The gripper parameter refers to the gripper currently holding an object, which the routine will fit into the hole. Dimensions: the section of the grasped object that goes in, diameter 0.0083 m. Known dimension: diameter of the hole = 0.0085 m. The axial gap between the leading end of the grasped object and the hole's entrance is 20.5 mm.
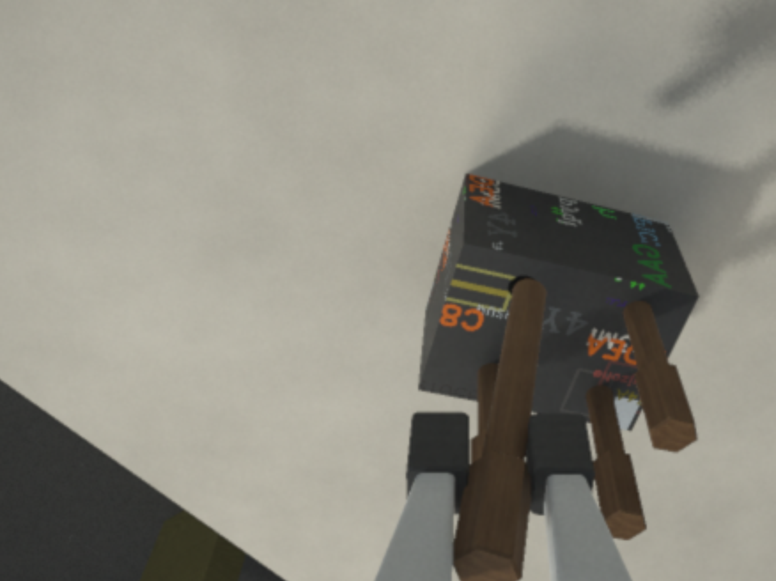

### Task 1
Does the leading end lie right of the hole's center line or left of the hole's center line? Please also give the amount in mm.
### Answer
right, 1.8 mm

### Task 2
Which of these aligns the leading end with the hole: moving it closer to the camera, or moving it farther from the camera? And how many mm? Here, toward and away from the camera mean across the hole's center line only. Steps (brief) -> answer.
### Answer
Leading end at [530, 290], hole at [522, 287]
Gap along the axis ≈ 20.5 mm
Pushed straight in, it lands at [525, 245]
Its miss has a component of 41.7 px closer to the camera
Scale that way ≈ 3.03 px/mm
Offset = 41.7 / 3.03 = 13.8 mm
Final answer: farther, 13.8 mm
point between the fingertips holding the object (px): [498, 434]
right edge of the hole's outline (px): [538, 286]
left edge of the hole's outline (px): [507, 289]
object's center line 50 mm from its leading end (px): [505, 447]
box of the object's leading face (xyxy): [517, 279, 542, 300]
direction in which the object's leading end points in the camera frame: [0.12, -0.51, 0.85]
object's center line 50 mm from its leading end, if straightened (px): [545, 444]
